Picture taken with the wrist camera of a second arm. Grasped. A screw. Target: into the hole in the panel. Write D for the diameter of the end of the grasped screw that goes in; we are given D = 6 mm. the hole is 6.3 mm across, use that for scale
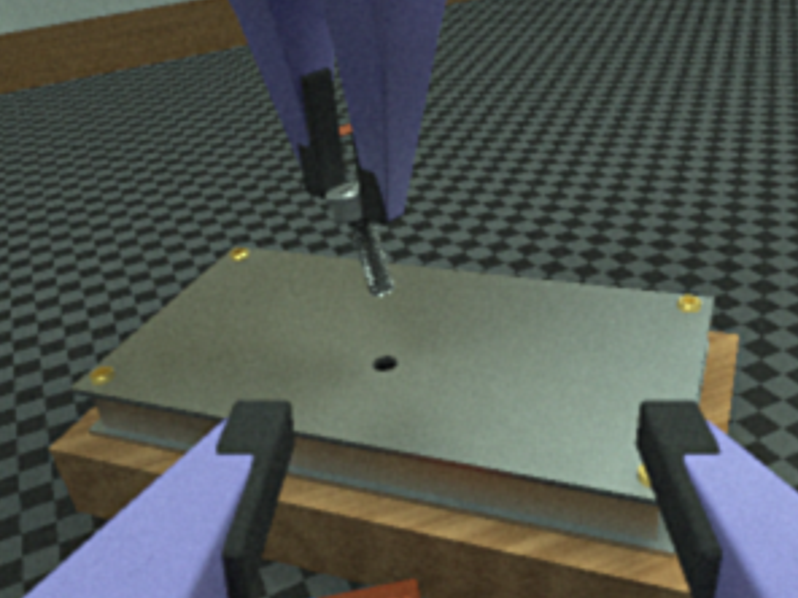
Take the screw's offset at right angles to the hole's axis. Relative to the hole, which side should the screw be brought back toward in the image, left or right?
Left
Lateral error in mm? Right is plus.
2 mm
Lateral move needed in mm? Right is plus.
-2 mm
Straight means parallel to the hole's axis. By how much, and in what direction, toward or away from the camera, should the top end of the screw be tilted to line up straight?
11.2° toward the camera
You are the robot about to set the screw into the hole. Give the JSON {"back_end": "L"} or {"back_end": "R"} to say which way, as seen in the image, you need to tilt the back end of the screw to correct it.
{"back_end": "R"}
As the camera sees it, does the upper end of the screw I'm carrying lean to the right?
No
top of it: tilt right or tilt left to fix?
right
